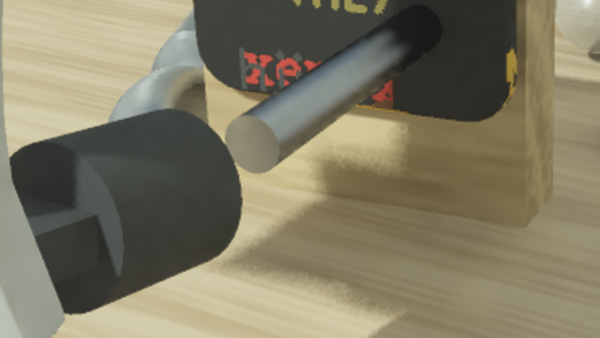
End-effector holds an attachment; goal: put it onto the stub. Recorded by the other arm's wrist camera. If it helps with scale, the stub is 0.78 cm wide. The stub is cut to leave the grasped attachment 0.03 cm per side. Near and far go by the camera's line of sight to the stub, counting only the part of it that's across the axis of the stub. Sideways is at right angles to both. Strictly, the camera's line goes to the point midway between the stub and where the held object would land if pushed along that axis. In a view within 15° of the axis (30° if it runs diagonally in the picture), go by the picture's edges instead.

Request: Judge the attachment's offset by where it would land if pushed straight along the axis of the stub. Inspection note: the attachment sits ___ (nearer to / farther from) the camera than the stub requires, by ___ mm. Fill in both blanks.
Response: Nearer to, 1.0 mm

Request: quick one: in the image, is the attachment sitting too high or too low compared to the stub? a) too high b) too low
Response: a

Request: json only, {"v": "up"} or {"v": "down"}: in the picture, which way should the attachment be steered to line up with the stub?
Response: {"v": "down"}

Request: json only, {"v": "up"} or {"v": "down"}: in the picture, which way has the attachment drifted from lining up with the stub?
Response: {"v": "up"}

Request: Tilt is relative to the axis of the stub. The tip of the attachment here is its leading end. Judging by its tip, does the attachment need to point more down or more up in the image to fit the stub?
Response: up

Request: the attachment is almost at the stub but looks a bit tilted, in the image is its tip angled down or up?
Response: its tip is angled down.
